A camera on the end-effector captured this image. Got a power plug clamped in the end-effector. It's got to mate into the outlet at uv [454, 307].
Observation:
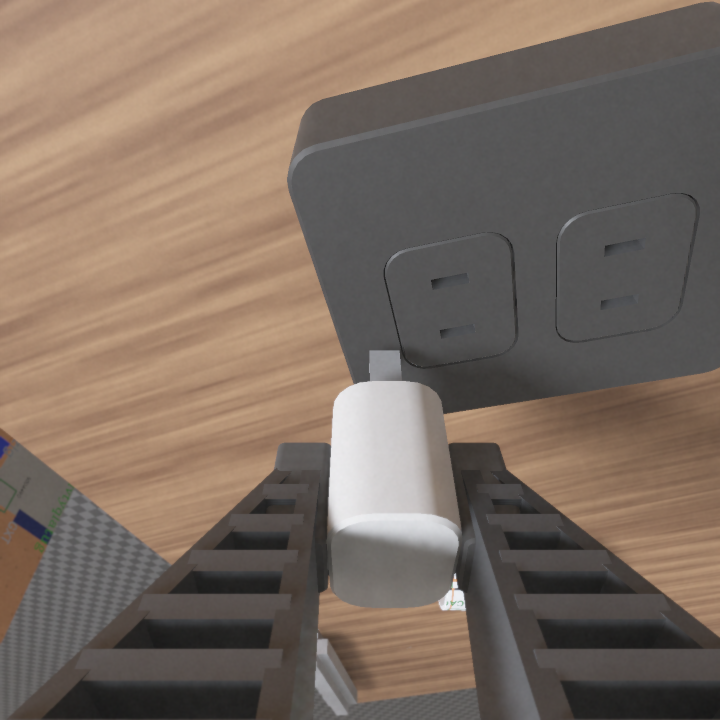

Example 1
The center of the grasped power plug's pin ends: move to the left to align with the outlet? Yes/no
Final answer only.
no

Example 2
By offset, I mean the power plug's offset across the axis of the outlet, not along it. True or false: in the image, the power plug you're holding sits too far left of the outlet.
True
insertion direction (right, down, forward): [0.00, -0.66, 0.75]

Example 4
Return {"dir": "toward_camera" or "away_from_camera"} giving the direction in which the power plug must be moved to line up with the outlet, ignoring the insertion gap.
{"dir": "toward_camera"}

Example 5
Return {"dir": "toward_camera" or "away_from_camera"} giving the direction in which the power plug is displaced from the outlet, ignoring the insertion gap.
{"dir": "away_from_camera"}
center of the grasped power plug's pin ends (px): (383, 374)
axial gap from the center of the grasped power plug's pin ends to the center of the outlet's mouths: 2 mm

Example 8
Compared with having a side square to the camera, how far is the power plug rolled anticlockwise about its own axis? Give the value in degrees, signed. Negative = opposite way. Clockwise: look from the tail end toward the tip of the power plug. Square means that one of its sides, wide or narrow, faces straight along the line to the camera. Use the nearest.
-4

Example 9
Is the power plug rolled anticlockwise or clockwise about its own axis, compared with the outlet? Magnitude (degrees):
clockwise, 13°

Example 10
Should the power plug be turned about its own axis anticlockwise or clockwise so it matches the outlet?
anticlockwise
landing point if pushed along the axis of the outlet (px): (383, 367)
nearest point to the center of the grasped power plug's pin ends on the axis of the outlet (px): (455, 314)
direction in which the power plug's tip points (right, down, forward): [0.00, -0.66, 0.75]
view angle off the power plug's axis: 43°
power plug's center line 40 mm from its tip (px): (391, 540)
